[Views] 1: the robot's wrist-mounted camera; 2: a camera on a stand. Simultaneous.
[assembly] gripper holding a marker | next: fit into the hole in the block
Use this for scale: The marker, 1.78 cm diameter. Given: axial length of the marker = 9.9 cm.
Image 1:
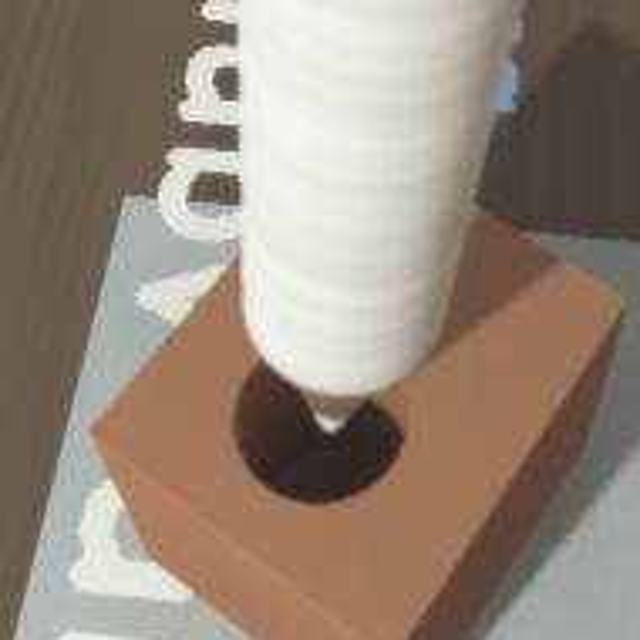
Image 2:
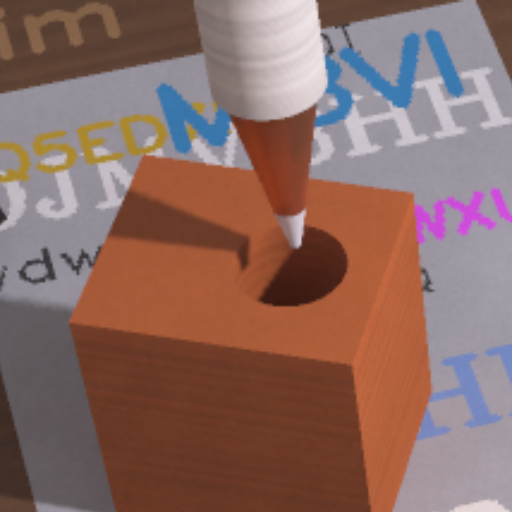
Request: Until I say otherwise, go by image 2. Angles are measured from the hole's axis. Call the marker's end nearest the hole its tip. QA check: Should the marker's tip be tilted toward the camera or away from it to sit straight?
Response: The tip should be tilted 4.7° away from the camera.

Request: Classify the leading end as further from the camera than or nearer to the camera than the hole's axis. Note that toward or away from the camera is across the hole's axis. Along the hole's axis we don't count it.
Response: Further

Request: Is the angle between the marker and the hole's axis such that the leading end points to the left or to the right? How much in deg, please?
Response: 0.9 degrees right

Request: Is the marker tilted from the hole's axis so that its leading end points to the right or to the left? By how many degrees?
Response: 0.9 degrees right

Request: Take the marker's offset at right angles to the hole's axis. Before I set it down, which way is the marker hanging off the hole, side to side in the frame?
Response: Right

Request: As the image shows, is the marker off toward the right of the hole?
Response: Yes

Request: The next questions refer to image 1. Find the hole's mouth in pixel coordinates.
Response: [320, 416]

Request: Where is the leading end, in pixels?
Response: [330, 422]

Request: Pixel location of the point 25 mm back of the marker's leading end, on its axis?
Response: [342, 323]

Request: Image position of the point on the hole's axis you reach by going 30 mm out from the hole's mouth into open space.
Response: [305, 293]

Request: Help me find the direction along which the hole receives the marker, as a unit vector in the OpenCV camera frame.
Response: [0.00, 0.60, 0.80]

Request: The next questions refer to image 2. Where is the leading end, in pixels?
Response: [295, 244]

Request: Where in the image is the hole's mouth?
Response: [289, 265]

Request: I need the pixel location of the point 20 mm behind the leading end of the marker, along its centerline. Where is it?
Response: [278, 141]

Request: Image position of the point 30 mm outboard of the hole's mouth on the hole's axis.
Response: [267, 119]

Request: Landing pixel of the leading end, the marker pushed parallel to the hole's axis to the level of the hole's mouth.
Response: [297, 257]

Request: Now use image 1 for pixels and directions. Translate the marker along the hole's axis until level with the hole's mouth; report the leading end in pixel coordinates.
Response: [331, 432]

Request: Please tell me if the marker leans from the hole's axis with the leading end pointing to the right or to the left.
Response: Left

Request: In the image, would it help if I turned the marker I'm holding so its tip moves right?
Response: Yes

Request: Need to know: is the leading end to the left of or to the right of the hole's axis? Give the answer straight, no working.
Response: Right
